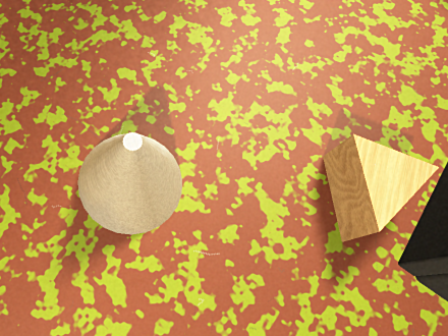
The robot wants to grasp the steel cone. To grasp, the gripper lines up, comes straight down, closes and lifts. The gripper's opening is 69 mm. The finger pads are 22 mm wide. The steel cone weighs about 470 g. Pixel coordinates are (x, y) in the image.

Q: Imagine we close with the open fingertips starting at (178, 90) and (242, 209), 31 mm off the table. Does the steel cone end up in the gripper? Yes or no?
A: No
